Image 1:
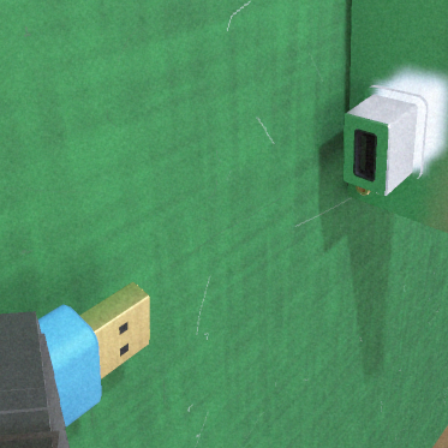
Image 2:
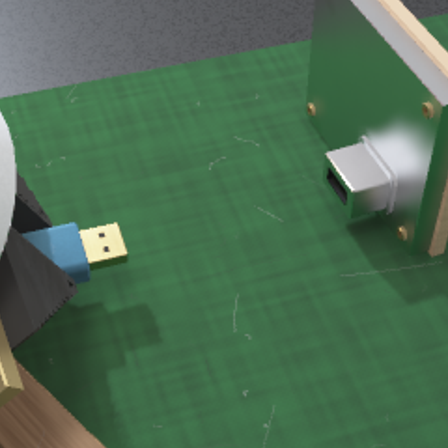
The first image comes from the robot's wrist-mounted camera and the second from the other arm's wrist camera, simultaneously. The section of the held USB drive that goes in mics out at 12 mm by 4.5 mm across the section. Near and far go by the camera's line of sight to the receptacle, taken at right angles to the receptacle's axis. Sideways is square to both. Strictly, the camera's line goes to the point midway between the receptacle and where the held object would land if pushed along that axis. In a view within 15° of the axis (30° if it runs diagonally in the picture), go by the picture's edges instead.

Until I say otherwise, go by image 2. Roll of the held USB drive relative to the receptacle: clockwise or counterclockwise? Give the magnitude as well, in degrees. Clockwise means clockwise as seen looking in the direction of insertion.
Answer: clockwise, 9 degrees
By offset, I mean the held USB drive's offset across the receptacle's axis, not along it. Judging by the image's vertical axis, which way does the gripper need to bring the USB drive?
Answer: Down
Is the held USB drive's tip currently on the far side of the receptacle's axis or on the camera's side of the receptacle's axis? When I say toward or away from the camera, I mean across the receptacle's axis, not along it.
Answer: far side
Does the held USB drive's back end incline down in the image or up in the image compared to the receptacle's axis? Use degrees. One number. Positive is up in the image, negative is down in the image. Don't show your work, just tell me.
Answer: +3
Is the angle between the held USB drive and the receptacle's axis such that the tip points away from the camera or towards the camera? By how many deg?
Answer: towards, 3 degrees
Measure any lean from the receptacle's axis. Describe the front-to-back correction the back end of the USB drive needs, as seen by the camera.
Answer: Leaning toward the camera
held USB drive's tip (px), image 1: [141, 312]
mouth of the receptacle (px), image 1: [364, 155]
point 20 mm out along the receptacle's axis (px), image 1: [317, 193]
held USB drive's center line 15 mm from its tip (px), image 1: [67, 363]
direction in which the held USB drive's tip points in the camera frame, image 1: [0.71, -0.35, 0.61]
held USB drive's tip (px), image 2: [122, 242]
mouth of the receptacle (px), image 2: [337, 186]
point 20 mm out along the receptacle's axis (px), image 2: [279, 202]
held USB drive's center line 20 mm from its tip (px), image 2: [57, 257]
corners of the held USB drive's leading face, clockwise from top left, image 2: [117, 222], [127, 254], [128, 262], [118, 231]
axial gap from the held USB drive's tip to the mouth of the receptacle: 70.5 mm
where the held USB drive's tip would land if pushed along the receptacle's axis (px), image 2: [332, 181]
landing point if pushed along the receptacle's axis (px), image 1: [362, 144]
